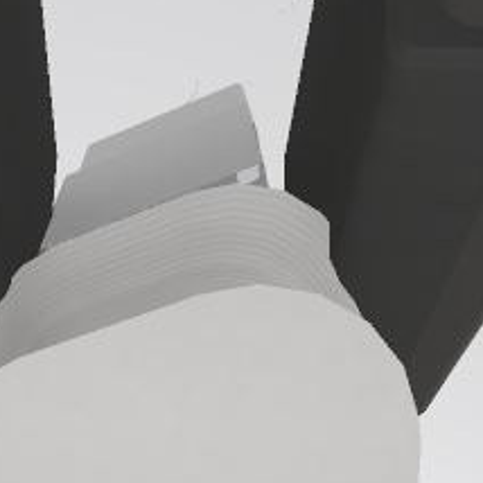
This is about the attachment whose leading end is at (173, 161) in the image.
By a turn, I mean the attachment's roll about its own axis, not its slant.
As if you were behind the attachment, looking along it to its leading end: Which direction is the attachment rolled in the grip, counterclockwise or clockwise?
counterclockwise

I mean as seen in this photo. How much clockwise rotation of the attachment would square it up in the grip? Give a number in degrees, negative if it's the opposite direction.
19

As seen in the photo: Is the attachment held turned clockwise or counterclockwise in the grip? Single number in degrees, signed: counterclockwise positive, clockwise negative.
19
